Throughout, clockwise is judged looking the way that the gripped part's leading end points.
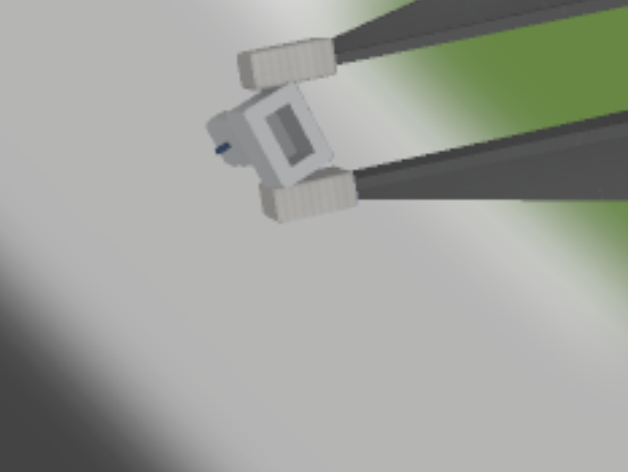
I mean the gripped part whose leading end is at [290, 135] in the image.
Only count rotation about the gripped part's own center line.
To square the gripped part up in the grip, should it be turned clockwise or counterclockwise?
Counterclockwise
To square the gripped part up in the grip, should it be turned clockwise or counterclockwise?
Counterclockwise
